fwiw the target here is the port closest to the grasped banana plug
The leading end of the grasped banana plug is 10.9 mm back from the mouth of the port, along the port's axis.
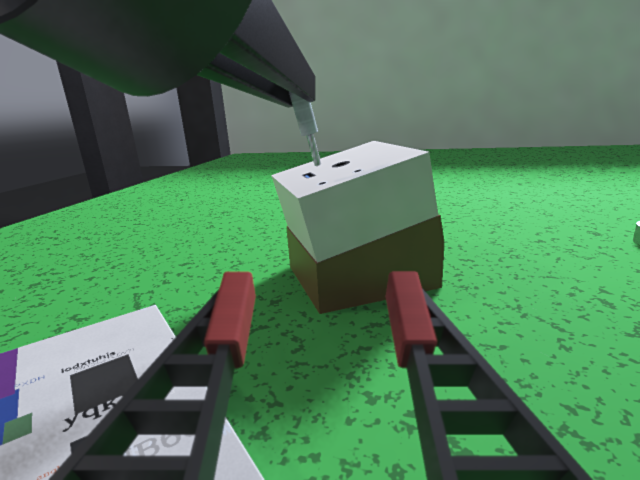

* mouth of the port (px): (322, 183)
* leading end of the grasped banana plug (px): (318, 165)
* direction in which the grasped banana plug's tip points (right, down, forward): [0.25, 0.88, 0.40]
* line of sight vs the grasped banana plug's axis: 77 degrees
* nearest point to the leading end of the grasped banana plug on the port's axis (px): (317, 165)
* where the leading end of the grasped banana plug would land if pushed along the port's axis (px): (323, 184)
